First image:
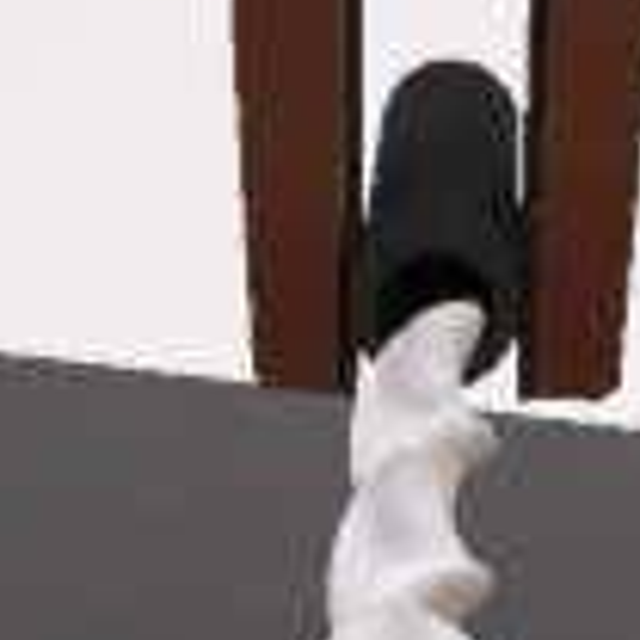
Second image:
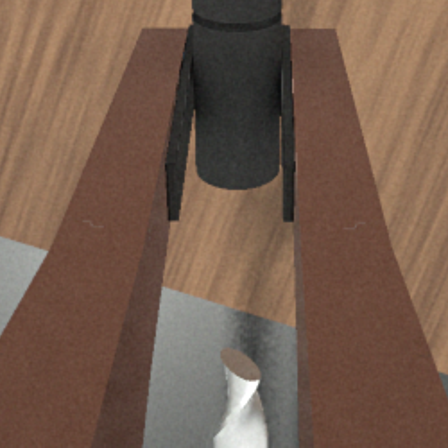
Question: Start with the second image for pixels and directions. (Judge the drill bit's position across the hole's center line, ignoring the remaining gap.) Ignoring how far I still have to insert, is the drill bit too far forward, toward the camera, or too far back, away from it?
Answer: It's too far forward.

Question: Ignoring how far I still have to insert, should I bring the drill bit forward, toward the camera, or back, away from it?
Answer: I should bring it back.
